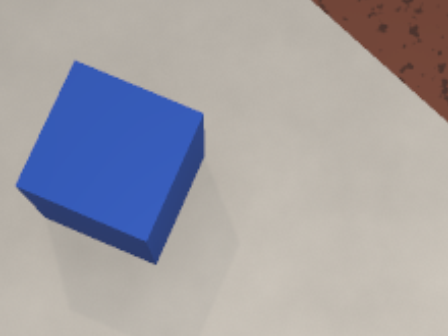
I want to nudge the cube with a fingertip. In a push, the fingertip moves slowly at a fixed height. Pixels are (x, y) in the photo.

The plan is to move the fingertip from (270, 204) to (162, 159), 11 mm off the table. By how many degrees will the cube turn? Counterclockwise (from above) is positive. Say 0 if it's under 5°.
24

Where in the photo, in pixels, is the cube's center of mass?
(118, 169)

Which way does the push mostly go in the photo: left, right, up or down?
left
